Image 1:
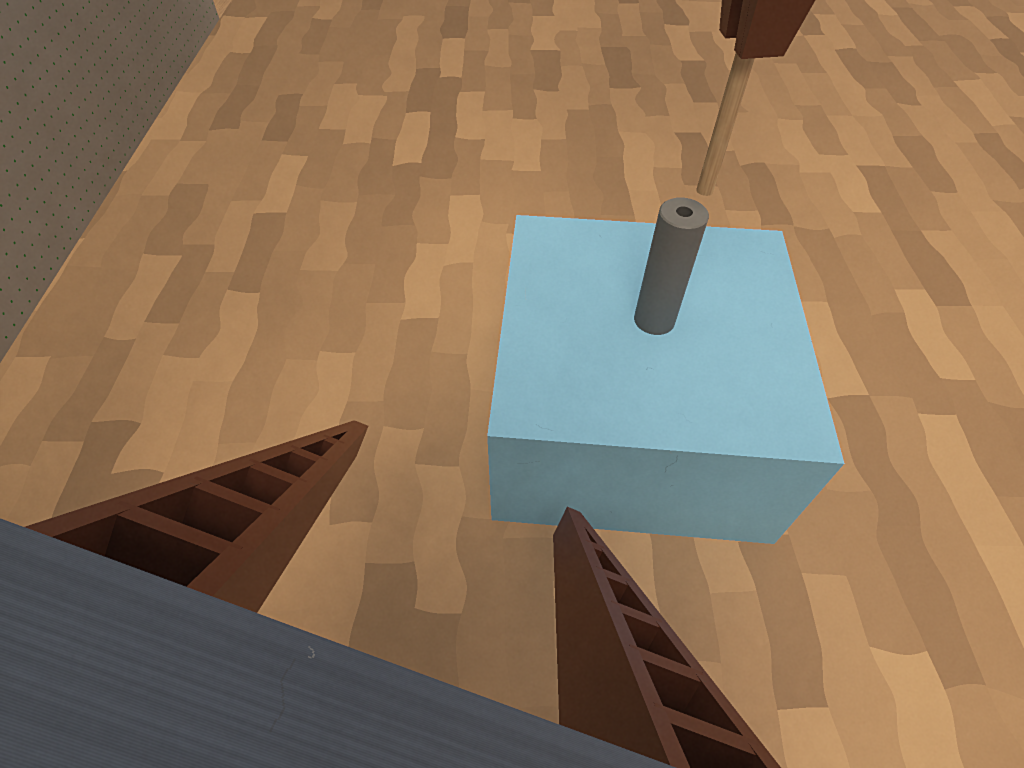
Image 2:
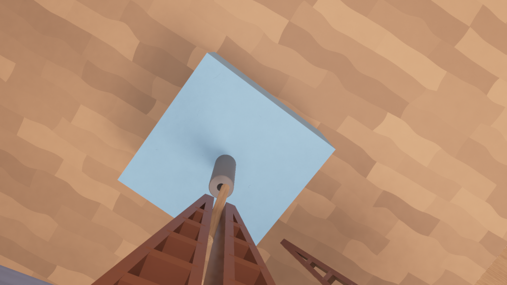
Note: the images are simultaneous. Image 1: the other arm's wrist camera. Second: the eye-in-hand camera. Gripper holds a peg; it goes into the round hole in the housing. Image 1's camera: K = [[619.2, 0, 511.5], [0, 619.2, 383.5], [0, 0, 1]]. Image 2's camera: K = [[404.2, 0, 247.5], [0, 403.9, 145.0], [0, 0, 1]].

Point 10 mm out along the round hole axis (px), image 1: (693, 179)
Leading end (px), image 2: (225, 187)
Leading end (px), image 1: (704, 191)
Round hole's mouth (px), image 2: (221, 187)
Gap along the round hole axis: 7.2 mm

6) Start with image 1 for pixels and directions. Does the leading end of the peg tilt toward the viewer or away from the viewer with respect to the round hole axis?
Toward

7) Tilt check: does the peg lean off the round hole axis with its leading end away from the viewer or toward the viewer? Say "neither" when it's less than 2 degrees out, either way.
Toward
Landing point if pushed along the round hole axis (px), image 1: (697, 214)
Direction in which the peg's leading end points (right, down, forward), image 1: [-0.03, 0.65, 0.76]
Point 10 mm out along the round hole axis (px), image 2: (219, 194)
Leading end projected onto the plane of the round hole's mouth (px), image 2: (226, 183)

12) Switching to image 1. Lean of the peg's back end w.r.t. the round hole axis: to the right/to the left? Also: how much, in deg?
0 degrees
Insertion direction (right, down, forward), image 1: [-0.01, 0.60, 0.80]
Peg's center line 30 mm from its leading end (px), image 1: (740, 70)
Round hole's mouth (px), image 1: (684, 211)
